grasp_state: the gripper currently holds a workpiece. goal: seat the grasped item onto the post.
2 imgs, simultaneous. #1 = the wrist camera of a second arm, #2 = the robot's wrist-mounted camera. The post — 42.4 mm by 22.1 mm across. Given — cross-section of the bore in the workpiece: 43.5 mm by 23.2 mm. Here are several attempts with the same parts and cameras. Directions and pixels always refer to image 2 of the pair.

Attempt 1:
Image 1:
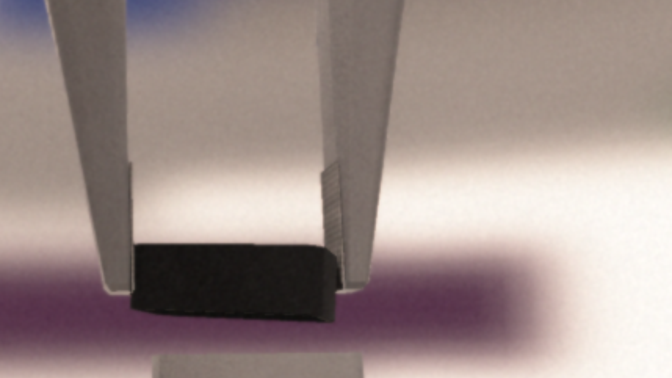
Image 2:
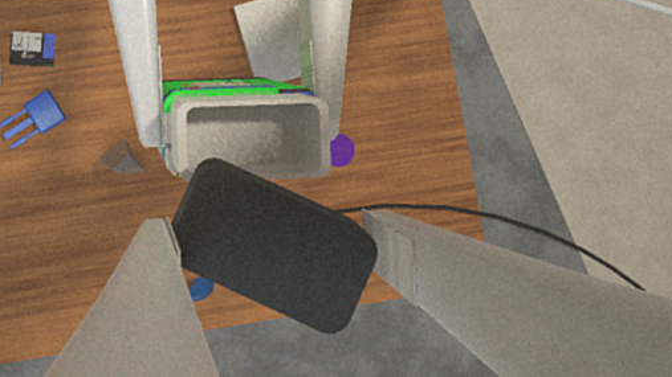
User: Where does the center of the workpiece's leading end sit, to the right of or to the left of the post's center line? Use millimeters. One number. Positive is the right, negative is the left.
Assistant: 0.7
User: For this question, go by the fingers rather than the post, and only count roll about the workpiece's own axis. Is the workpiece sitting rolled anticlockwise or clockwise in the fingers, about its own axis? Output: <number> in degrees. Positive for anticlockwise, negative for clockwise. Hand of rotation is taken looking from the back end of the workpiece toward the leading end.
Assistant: -26
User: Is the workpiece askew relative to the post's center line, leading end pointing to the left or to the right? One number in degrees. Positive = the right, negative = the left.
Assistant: 5
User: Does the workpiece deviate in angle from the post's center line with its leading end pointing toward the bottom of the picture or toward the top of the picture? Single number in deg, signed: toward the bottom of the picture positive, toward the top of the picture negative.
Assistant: 0
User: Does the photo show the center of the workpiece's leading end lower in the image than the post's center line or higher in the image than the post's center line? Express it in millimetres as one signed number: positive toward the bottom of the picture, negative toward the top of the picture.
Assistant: 23.3
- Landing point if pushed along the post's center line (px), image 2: (257, 224)

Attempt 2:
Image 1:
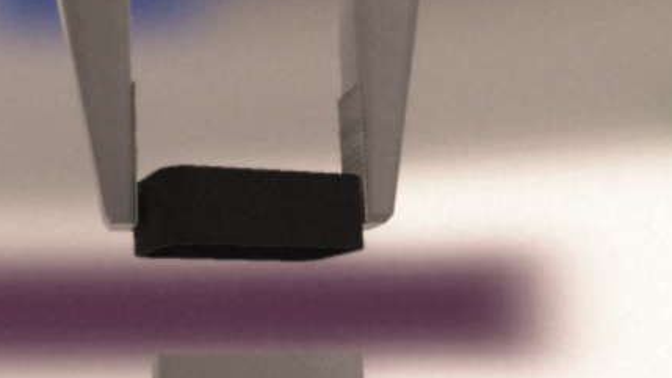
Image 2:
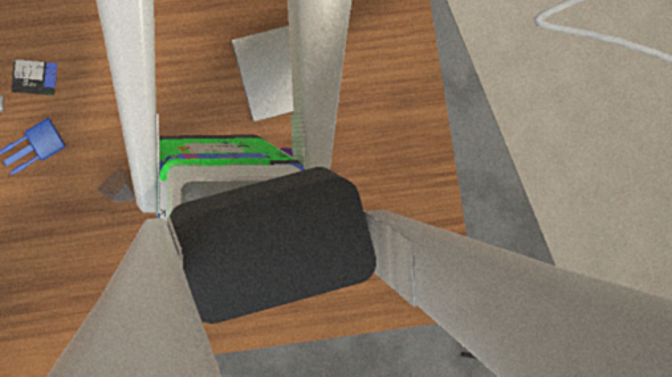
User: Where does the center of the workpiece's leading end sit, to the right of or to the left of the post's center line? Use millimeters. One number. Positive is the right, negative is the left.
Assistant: 0.4
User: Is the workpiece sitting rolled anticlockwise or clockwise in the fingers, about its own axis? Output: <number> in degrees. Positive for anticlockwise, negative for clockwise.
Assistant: 13
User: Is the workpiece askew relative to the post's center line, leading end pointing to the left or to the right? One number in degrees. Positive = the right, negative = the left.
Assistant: 0
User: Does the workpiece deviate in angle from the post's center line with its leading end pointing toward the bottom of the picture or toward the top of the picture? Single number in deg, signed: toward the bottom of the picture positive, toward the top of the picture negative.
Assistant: 0
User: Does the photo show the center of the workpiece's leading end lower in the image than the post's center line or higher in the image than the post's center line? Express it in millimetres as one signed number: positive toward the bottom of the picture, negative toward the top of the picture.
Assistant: 0.0
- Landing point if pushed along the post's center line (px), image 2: (245, 214)
